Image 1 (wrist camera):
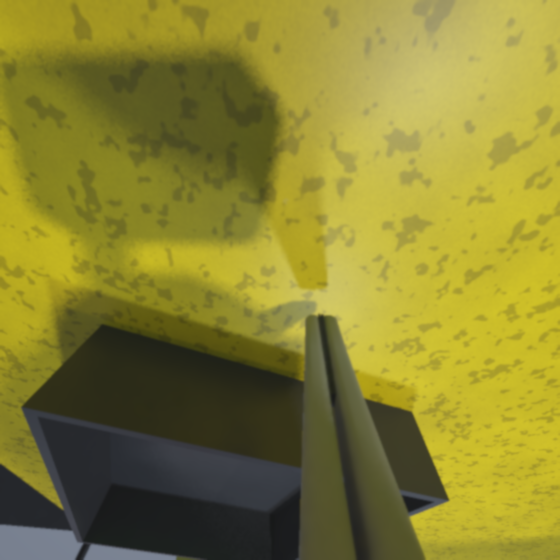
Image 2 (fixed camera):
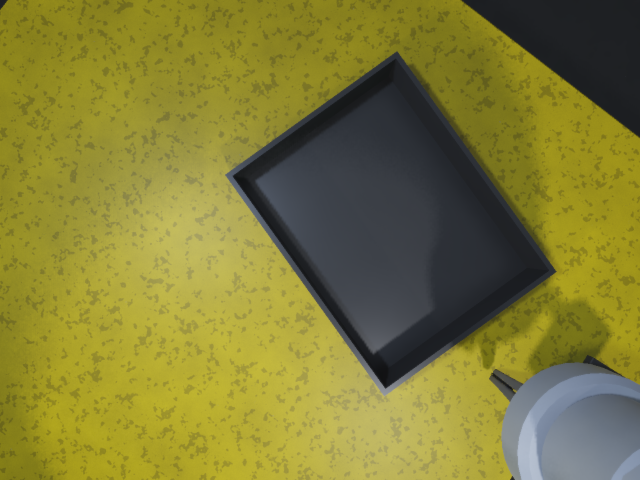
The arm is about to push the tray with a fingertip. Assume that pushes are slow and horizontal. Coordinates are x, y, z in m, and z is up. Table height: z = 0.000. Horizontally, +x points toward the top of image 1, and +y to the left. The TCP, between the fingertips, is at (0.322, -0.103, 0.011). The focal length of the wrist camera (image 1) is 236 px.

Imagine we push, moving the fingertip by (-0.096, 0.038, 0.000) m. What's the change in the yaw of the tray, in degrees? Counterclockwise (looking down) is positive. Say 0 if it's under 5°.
0
